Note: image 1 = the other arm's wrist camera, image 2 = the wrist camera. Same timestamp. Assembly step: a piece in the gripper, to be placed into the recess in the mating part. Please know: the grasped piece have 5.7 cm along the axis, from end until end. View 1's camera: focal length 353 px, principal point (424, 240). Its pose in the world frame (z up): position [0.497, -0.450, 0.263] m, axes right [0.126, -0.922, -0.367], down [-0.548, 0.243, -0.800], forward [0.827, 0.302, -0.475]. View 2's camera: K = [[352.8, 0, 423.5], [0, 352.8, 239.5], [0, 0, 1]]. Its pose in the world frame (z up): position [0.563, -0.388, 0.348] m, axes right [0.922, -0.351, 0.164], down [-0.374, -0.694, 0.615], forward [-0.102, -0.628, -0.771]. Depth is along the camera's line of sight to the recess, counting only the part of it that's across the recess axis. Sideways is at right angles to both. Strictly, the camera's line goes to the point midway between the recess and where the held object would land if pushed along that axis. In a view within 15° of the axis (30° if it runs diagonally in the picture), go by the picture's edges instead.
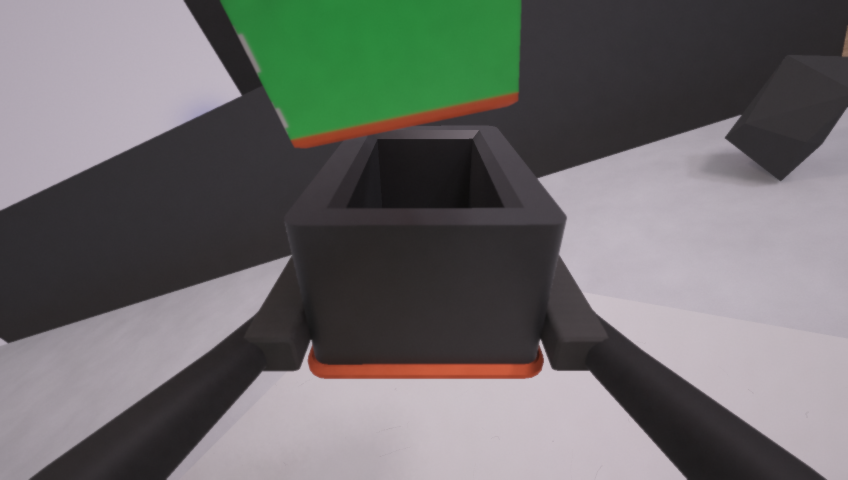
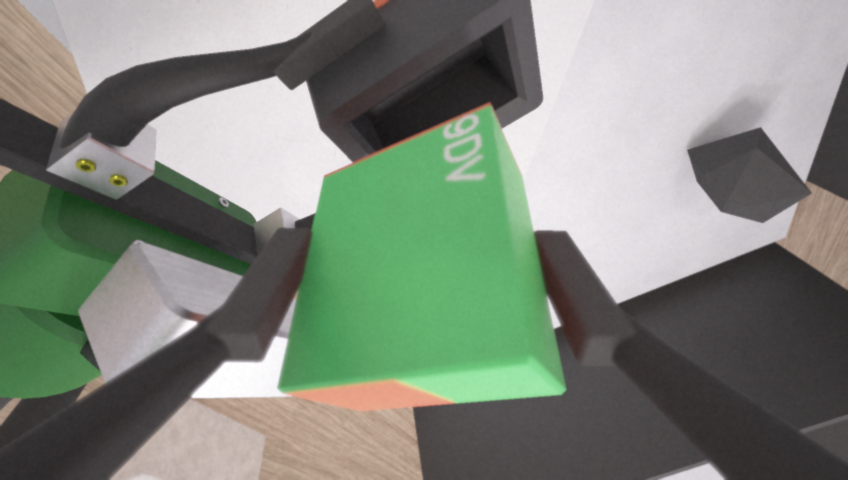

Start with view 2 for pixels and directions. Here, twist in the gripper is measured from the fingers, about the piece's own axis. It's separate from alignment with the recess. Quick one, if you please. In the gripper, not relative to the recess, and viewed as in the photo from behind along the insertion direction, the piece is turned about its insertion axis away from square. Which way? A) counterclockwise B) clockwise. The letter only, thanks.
A
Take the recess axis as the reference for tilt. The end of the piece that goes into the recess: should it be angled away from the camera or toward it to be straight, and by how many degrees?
Toward the camera, 9°
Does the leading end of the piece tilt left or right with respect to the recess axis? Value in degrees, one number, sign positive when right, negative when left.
18
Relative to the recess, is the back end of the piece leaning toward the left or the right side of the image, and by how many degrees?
Toward the left side, 18 degrees
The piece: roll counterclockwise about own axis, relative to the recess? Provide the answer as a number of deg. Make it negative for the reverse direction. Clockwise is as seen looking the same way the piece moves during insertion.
5
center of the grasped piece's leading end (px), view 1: (395, 54)
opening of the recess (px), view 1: (425, 157)
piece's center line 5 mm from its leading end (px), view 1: (388, 20)
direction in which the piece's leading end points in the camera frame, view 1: [0.16, 0.66, 0.73]
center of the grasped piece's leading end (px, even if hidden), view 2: (423, 173)
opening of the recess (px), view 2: (442, 112)
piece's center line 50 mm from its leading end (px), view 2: (421, 358)
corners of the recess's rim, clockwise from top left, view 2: (352, 126), (505, 28), (520, 100), (394, 175)
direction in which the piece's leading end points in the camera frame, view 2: [0.01, -0.83, 0.55]
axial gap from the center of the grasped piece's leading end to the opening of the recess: 20.8 mm
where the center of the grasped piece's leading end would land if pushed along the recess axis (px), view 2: (400, 125)
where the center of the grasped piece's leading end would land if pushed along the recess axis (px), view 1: (400, 177)
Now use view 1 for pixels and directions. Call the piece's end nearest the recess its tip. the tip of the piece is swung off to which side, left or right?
right
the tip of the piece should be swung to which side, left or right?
left
